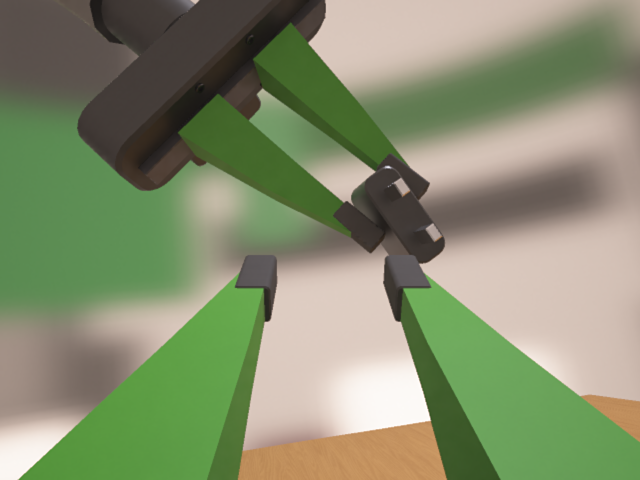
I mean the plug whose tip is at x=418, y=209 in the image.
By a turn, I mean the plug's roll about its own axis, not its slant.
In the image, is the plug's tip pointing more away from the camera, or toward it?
Toward

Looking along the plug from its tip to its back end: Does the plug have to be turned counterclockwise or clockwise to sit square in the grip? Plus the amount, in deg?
Counterclockwise, 12°
